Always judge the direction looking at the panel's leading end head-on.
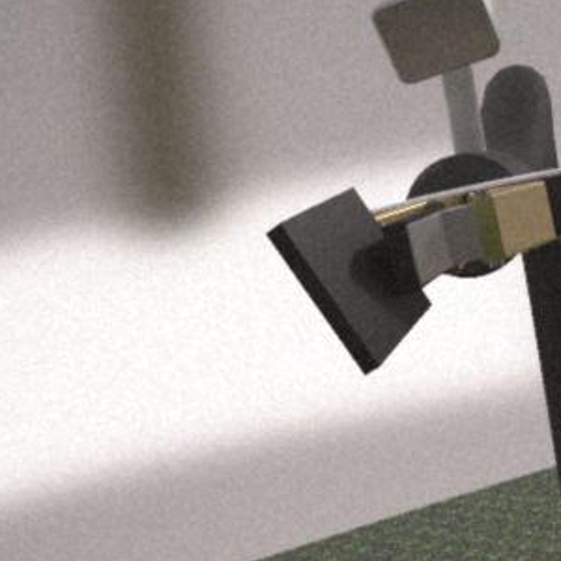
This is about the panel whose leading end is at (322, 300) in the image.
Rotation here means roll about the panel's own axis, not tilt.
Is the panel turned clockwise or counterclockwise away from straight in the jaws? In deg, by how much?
Counterclockwise, 19.5°
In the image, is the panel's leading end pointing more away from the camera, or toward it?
Toward
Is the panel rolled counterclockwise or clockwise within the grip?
Counterclockwise
